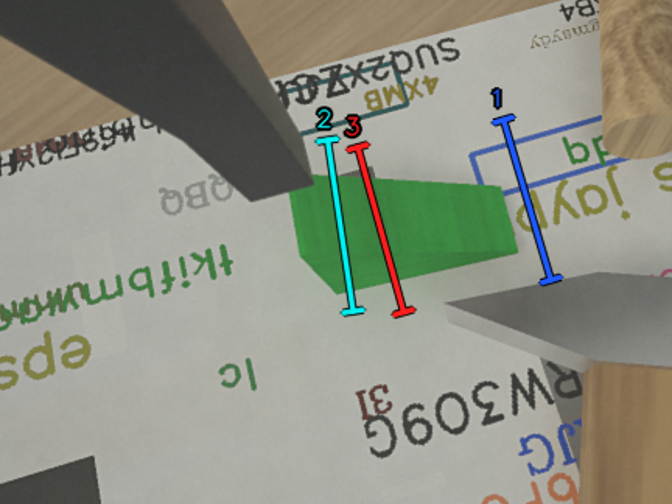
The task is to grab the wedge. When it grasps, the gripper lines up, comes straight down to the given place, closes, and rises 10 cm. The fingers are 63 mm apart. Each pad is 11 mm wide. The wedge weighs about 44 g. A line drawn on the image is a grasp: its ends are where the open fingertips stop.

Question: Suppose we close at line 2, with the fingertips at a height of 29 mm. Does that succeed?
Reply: Yes.
